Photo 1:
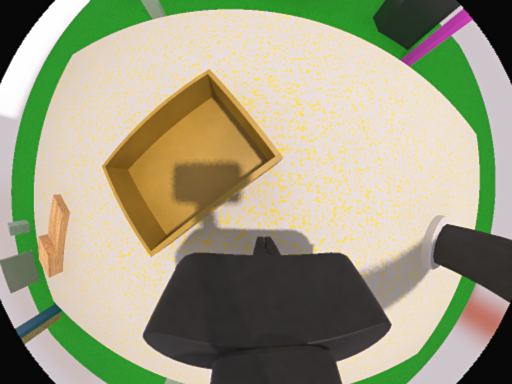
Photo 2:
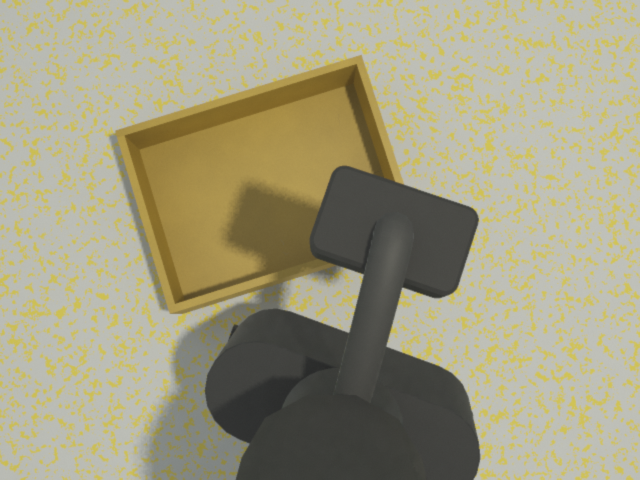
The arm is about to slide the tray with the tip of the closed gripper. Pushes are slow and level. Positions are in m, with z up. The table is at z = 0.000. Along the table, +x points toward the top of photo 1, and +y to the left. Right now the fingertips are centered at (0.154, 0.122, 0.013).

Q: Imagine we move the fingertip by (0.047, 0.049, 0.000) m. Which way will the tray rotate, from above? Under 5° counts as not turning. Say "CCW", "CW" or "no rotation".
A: no rotation
